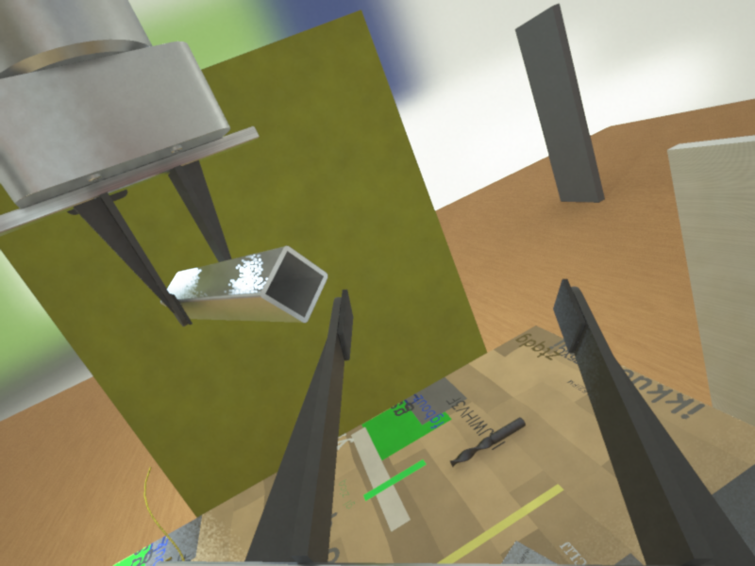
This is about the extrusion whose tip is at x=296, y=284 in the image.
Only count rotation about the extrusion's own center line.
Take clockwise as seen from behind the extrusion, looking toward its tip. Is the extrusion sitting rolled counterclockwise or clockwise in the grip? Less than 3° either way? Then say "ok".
clockwise

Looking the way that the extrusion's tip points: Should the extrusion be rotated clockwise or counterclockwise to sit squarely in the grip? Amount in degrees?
counterclockwise, 30°
